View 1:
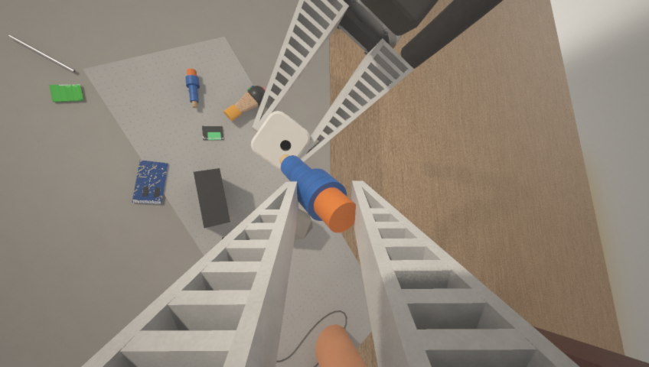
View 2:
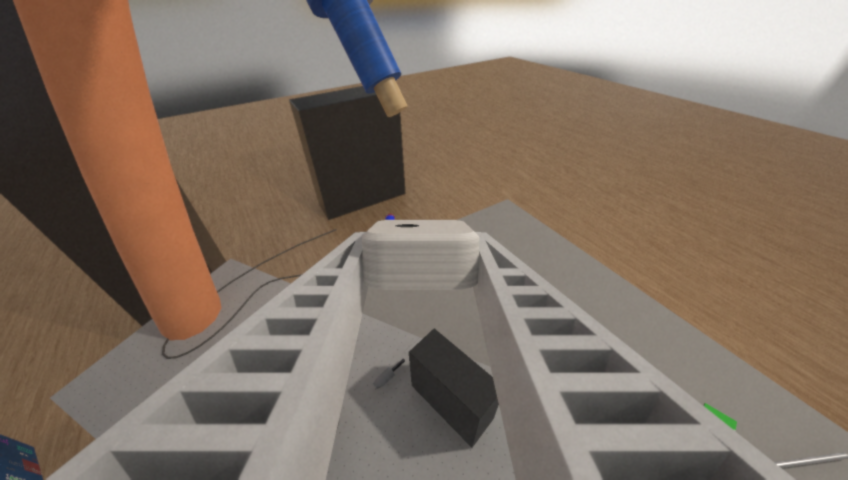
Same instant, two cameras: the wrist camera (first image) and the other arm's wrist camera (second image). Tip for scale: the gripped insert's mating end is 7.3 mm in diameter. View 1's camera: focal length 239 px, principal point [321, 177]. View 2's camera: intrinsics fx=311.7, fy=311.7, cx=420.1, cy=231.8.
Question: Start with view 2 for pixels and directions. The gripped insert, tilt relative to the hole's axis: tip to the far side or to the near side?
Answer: far side
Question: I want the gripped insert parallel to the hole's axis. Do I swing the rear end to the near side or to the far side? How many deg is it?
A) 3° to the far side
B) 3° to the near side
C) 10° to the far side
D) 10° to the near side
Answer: A
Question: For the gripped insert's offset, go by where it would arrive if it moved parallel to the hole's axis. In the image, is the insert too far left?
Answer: Yes
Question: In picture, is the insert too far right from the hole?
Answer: No
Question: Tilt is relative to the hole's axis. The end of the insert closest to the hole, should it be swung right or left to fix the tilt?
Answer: It should be swung left.
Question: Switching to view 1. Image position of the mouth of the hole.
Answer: [285, 145]
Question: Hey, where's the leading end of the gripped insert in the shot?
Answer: [284, 159]
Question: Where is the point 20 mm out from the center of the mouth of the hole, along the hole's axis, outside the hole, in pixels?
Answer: [284, 149]
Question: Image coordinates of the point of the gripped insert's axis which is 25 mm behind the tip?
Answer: [302, 177]
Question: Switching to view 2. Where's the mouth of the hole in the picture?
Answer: [407, 225]
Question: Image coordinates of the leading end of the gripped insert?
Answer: [397, 111]
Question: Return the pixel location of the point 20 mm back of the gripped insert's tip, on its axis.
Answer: [367, 50]
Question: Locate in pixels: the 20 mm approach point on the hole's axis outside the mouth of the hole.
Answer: [406, 165]
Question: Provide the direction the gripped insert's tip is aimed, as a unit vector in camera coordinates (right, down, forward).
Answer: [0.45, 0.87, 0.22]
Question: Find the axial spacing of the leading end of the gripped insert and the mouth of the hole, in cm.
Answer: 3.72
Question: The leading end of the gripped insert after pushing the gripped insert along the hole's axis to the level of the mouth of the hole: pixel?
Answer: [399, 224]
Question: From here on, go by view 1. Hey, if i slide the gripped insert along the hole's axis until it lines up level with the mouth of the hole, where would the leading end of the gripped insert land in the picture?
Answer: [287, 150]
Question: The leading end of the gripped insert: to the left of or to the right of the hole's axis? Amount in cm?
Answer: 0.09 cm right
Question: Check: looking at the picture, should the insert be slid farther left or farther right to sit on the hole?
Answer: Farther left
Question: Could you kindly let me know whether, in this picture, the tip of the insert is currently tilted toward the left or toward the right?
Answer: The tip is tilted toward the left.
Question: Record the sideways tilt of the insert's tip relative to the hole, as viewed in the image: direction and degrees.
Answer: Left, 24°
